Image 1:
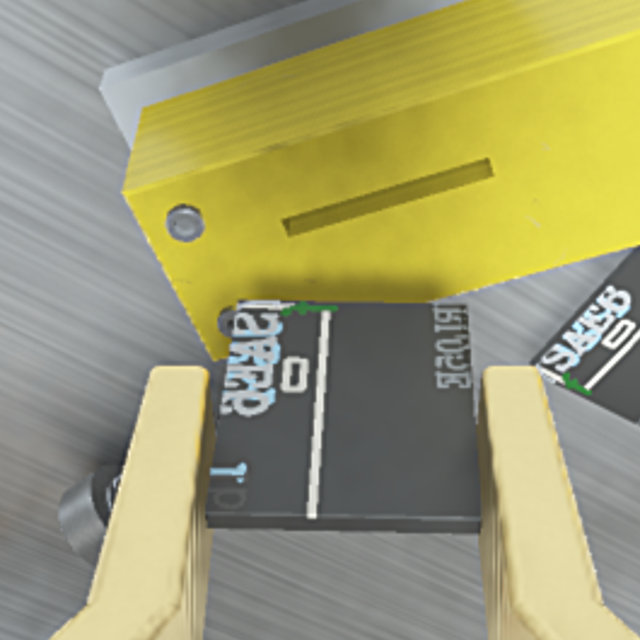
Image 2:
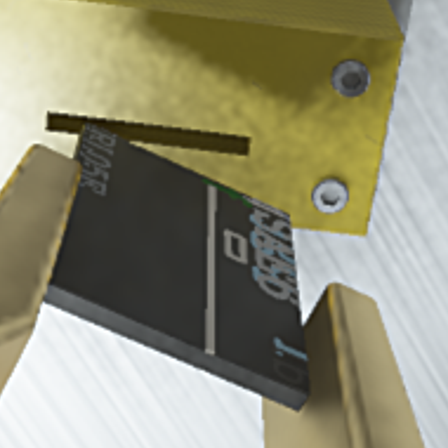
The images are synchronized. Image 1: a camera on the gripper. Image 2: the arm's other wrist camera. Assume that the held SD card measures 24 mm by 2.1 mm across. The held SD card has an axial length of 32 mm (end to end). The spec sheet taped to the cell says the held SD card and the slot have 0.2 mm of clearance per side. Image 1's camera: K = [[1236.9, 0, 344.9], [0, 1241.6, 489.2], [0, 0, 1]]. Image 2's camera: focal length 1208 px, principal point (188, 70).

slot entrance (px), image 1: (386, 198)
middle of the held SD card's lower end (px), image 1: (352, 309)
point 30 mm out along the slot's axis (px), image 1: (391, 371)
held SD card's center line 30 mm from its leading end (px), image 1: (343, 508)
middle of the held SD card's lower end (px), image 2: (185, 175)
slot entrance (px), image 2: (148, 133)
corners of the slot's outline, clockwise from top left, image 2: (46, 111), (251, 136), (248, 156), (45, 130)
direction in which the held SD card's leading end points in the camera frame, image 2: [0.02, -0.36, 0.93]
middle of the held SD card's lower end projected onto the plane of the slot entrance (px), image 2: (189, 122)
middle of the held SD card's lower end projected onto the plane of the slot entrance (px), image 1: (352, 225)

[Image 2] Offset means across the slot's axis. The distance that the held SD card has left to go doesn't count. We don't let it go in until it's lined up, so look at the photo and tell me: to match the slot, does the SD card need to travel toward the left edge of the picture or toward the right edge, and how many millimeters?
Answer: Toward the left edge, 4.7 mm

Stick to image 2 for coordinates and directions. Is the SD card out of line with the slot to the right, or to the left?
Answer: right

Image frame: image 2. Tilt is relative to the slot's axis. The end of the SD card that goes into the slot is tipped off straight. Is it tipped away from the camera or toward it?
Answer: toward

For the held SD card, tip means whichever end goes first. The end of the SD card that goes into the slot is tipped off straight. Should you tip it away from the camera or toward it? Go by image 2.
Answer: away

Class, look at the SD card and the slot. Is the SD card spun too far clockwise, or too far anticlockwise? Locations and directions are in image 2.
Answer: clockwise

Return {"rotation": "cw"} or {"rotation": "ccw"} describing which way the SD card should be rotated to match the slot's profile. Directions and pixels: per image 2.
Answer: {"rotation": "ccw"}

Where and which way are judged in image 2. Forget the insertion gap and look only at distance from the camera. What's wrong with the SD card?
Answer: Too close to the camera.

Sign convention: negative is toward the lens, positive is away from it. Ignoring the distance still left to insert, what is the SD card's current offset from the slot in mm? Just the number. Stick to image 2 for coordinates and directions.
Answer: -2.1
